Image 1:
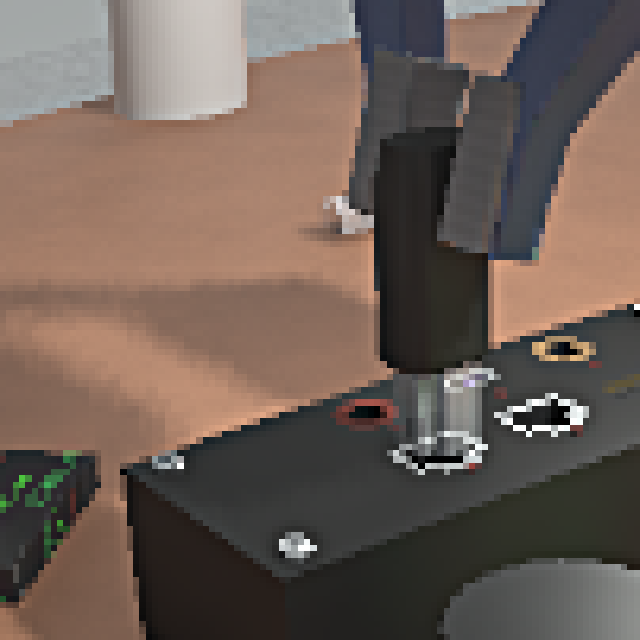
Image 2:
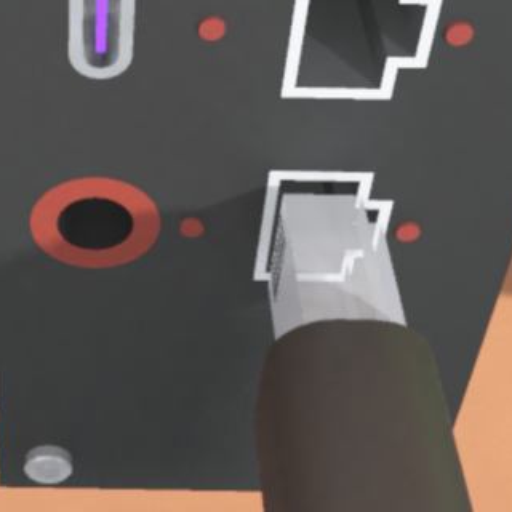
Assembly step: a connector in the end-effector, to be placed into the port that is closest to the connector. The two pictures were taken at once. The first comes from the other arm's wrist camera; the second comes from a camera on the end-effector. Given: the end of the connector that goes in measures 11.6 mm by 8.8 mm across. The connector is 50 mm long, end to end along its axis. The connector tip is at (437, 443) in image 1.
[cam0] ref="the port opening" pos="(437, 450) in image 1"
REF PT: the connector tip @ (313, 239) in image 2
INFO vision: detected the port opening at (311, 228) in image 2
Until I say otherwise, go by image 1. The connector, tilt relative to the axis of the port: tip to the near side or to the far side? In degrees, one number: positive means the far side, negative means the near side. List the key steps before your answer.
If it were straight, the connector would be seen about 65° from end-on
It's seen about 64° from end-on
Its back end leans 65 - 64 = 1° to the near side, so its tip points to the far side
So: 1
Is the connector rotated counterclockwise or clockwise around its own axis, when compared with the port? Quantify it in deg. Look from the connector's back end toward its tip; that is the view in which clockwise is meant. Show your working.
Across its tip, its midline runs from (408, 453) to (465, 433)
Matched to the port, that would run from (408, 453) to (465, 433)
So it's rolled about 0°
So: 0°
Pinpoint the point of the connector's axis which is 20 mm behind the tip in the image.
(434, 326)
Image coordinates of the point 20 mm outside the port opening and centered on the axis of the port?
(435, 334)
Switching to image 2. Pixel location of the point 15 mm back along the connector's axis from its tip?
(339, 385)
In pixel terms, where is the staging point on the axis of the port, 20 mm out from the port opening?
(346, 425)
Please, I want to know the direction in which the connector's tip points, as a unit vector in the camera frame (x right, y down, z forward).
[0.01, -0.62, 0.79]
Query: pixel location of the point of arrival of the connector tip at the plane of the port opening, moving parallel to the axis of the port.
(311, 228)
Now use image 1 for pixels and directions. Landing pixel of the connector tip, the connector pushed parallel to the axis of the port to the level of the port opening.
(437, 450)
